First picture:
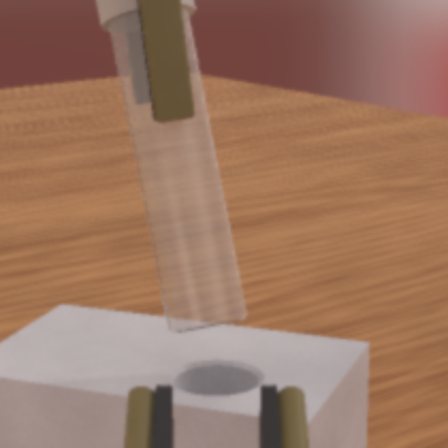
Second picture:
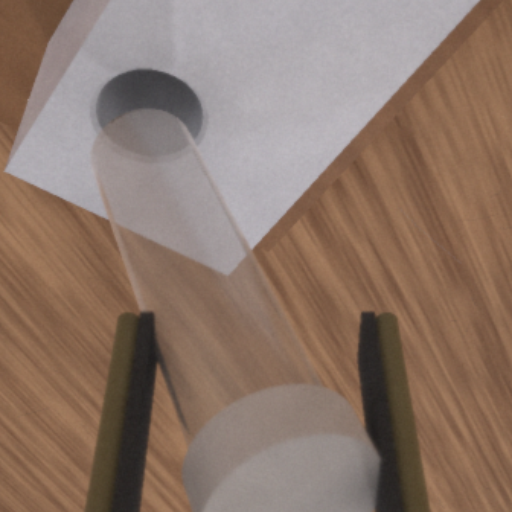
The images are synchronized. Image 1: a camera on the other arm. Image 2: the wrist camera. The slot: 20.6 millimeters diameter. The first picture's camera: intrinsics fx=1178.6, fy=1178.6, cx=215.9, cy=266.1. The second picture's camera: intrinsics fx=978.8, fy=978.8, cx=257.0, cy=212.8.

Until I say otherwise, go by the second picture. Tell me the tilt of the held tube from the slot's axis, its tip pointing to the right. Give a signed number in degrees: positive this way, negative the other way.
-17
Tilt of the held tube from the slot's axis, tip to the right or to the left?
left
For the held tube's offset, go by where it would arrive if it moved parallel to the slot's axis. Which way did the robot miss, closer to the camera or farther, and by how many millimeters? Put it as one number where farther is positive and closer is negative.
-1.8 mm
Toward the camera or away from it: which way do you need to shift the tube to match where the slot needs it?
Away
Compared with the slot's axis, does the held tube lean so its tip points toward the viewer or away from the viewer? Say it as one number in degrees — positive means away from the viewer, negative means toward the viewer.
11
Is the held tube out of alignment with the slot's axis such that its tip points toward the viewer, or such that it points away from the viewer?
away
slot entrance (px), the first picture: (216,377)
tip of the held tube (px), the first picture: (208,326)
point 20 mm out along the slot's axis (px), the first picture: (216,297)
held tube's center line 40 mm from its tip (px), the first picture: (175,159)
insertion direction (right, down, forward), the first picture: [0.01, 0.96, 0.29]
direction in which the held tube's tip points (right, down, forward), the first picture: [0.19, 0.98, -0.02]
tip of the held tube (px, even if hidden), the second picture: (141,152)
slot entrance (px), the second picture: (149,117)
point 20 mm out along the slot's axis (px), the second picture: (136,185)
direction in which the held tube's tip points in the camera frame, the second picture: [-0.31, -0.54, 0.78]
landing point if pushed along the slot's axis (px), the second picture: (149,109)
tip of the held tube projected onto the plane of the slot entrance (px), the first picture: (209,377)
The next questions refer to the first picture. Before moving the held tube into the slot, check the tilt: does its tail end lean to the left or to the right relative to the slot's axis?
left
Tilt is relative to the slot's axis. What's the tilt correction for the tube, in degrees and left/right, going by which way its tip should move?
10° left
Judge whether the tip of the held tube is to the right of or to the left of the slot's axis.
left
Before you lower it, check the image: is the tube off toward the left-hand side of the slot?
Yes
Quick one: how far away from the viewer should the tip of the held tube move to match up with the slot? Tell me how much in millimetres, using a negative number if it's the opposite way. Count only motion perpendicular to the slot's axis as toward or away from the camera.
0.2
